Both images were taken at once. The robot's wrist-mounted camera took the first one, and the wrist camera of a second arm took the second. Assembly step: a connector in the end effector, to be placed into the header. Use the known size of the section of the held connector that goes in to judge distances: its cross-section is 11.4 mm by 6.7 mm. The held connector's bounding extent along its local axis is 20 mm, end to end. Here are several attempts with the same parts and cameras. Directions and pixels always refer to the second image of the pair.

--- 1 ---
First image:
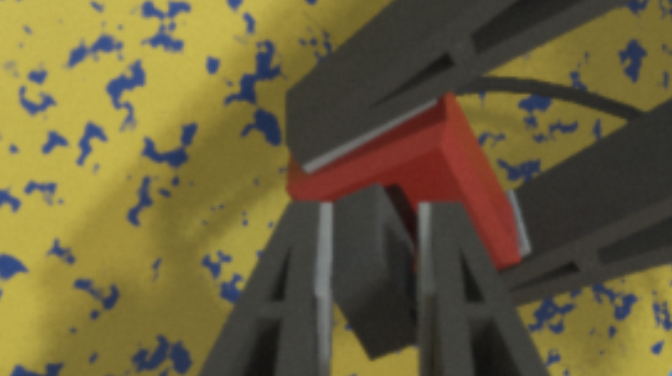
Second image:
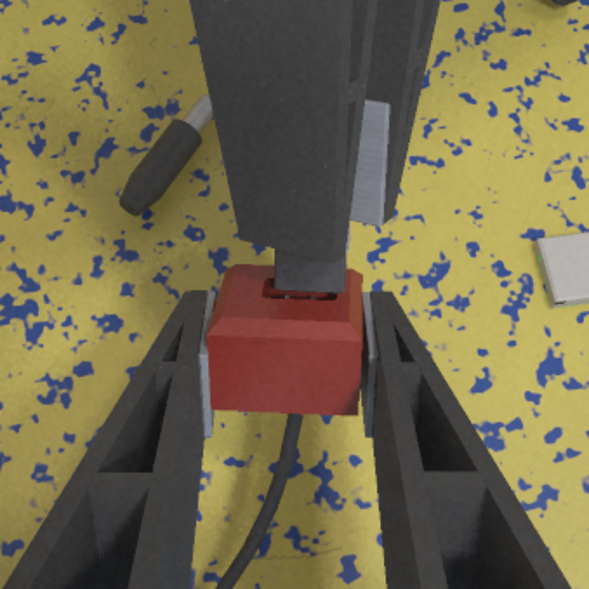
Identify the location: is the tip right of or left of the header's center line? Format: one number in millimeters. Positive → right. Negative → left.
+1.7
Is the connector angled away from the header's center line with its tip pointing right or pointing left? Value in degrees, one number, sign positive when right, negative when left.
0
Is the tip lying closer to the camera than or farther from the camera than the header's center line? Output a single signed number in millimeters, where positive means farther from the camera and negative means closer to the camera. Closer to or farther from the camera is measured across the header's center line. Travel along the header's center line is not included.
+1.7
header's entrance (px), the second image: x=300, y=288
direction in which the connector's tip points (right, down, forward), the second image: [-0.02, 0.87, 0.50]

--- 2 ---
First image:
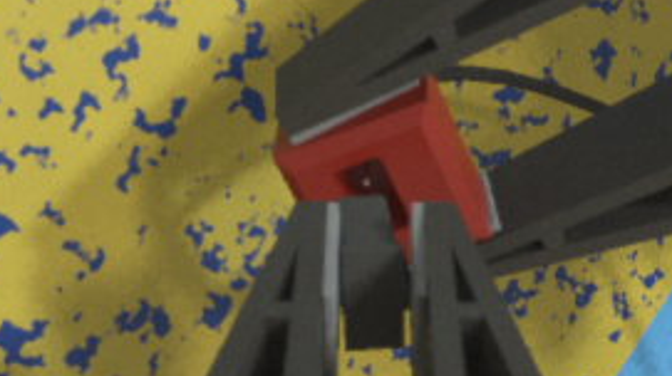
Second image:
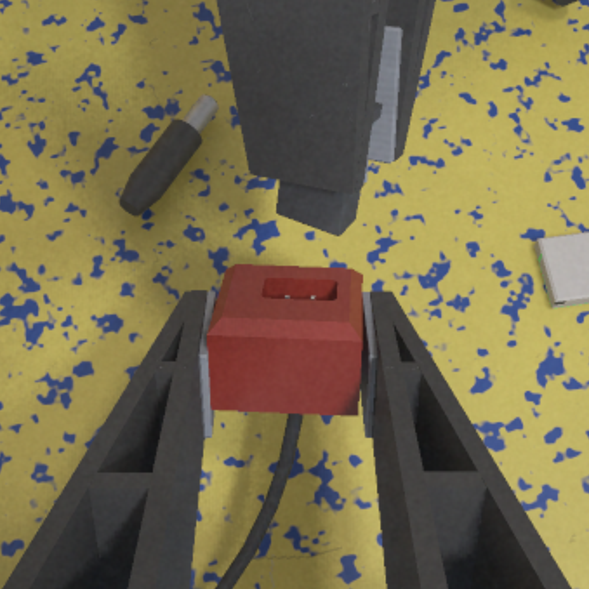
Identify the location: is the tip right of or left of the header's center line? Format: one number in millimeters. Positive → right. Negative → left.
+2.3
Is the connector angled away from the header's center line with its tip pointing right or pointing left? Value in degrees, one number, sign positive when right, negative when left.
-6
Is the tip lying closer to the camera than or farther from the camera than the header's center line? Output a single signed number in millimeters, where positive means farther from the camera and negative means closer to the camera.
+0.6
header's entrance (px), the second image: x=300, y=288
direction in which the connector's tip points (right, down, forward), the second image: [-0.12, 0.77, 0.62]

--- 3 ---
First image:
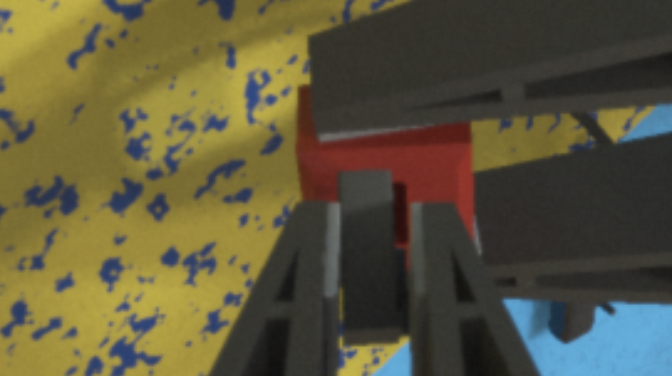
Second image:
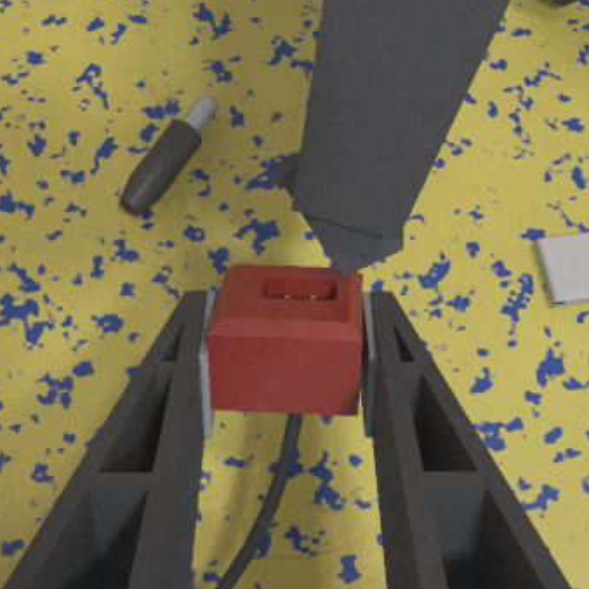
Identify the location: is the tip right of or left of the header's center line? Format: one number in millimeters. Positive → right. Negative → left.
+11.8
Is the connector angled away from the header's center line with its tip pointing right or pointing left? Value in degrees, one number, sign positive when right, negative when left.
+31
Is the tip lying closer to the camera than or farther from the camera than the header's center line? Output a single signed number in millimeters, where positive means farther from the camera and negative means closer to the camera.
+1.5
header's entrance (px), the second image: x=300, y=288
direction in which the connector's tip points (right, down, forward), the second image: [0.50, 0.76, 0.41]

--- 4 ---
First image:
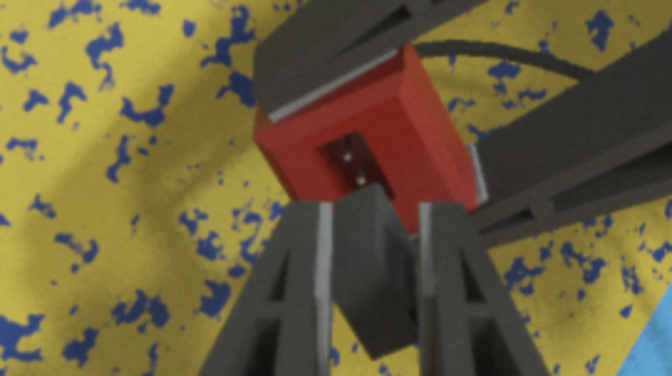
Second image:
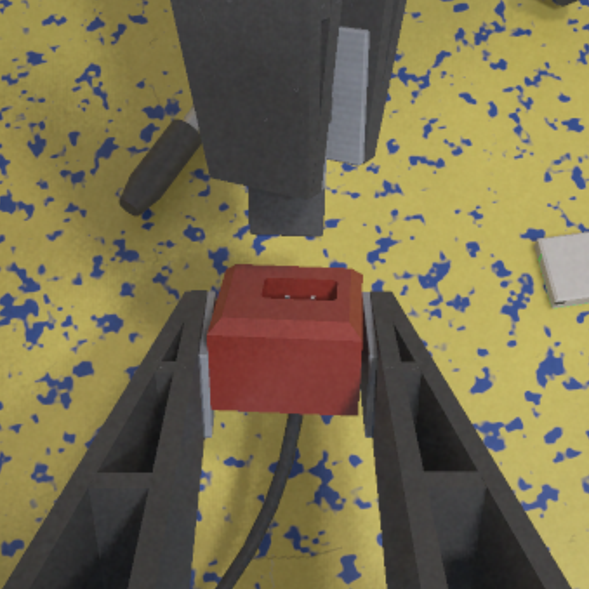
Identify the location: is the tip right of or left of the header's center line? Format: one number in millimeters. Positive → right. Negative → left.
-2.1
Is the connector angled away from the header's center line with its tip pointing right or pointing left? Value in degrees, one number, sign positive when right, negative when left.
0
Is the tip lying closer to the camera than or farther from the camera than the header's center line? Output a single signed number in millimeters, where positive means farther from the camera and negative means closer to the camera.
-2.0
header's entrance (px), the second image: x=300, y=288
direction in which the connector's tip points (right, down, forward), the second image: [-0.02, 0.87, 0.50]

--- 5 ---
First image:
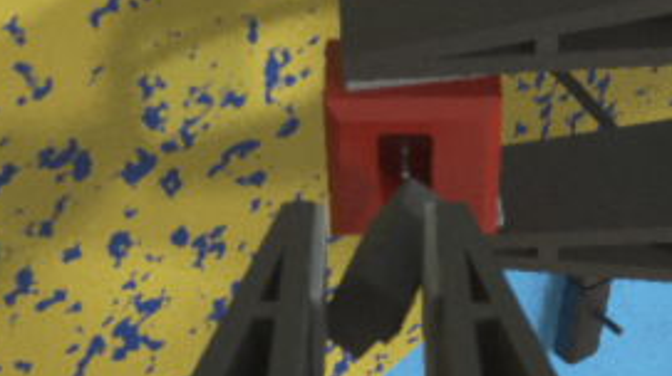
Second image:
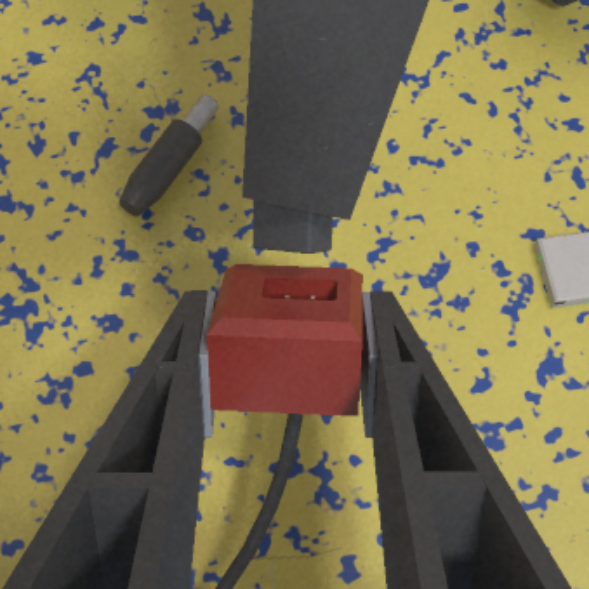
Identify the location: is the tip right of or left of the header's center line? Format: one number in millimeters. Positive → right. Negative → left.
-1.4
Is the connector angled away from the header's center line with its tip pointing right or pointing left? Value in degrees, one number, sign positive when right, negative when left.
-1
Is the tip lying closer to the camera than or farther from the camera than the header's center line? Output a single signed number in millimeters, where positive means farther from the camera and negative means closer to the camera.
-0.5
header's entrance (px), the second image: x=300, y=288
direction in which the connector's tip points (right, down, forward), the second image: [-0.02, 0.98, 0.20]

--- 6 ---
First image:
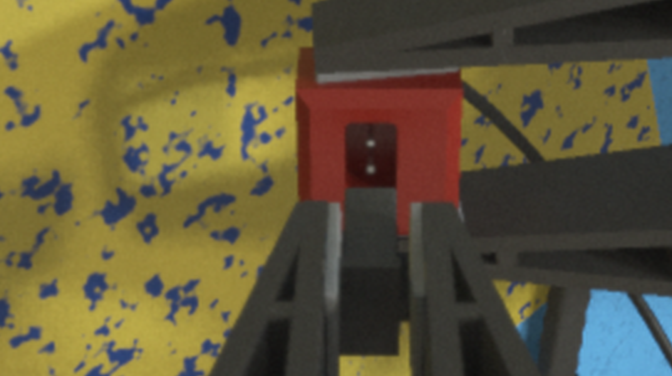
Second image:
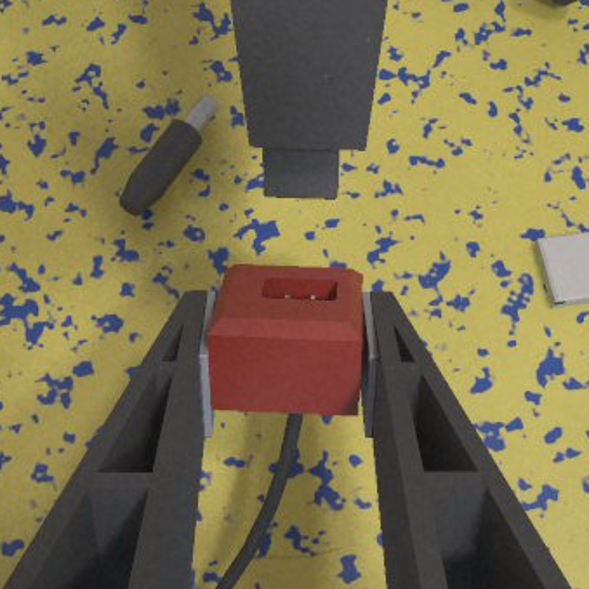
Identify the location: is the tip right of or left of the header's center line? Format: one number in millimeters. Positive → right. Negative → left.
0.0
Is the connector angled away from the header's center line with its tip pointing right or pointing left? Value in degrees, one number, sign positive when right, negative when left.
0
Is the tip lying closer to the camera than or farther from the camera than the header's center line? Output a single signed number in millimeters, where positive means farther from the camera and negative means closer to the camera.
0.0
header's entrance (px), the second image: x=300, y=288
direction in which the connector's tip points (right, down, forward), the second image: [-0.02, 0.87, 0.50]
